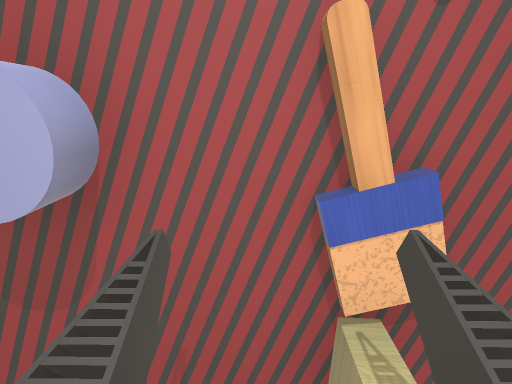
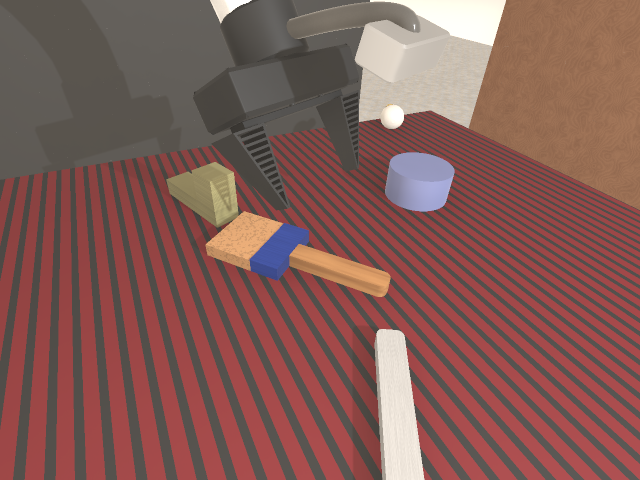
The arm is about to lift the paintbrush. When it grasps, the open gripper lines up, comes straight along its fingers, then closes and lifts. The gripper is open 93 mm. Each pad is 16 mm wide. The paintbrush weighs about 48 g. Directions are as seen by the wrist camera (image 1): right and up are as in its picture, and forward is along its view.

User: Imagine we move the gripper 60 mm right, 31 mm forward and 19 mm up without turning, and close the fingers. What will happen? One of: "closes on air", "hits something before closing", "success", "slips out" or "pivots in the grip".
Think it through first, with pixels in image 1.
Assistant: Open fingertips: [305, 194] and [492, 194]
Their height above the table: 12 mm
Way in: clear.
The fingers overlap it by 5 mm from their tips.
Width at the pads: 62 mm
Once gripped, the pads press on it about 10° from head-on.
Weight: about 48 g
Center of mass: [375, 201]
The pads can hold that.
Answer: success

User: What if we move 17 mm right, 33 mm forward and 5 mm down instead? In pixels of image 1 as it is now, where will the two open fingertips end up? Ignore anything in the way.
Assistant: [219, 239] and [403, 240]

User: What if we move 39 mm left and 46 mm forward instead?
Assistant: [121, 227] and [290, 228]

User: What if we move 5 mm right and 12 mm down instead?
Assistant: [179, 271] and [414, 272]

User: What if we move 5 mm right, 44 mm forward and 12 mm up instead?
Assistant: [200, 206] and [370, 206]

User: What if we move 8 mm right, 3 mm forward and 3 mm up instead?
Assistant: [189, 233] and [419, 234]

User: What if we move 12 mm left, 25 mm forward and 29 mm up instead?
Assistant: [157, 172] and [351, 172]

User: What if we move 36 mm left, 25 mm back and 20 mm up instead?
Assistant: [30, 191] and [327, 191]
